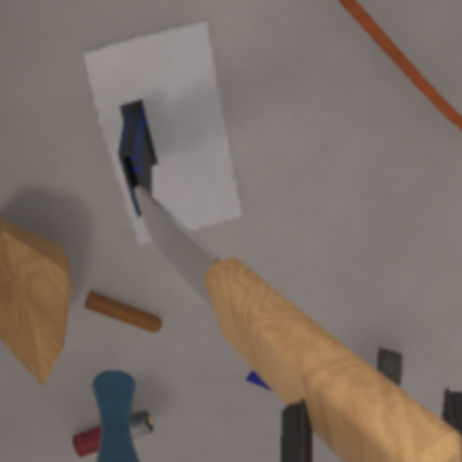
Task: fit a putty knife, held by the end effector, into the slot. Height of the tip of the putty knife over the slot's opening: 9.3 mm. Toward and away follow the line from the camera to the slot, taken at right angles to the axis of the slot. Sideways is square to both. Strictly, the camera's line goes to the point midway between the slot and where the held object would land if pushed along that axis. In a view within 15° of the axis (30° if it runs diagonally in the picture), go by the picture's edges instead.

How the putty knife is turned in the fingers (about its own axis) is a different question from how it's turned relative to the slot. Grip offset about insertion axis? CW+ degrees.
-5°
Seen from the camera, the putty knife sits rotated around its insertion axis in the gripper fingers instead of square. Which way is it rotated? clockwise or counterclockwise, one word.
counterclockwise
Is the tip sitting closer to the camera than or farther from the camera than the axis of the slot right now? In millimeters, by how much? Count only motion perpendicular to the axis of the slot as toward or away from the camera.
farther, 3.9 mm
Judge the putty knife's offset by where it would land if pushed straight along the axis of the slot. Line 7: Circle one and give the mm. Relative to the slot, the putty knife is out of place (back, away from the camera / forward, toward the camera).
Back, away from the camera, 3.9 mm
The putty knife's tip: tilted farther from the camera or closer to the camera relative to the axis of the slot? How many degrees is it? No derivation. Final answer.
farther, 13 degrees
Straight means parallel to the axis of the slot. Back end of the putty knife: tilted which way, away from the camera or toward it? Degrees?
Toward the camera, 13°
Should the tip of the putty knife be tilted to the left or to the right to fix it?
The tip should be tilted to the right.
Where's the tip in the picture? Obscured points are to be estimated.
(140, 208)
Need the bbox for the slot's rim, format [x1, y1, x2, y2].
[122, 154, 147, 213]
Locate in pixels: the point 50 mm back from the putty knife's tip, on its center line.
(193, 263)
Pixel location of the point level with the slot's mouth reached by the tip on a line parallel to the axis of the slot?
(141, 195)
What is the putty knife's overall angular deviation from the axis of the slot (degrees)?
20 degrees
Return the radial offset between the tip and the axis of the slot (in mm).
4.6 mm
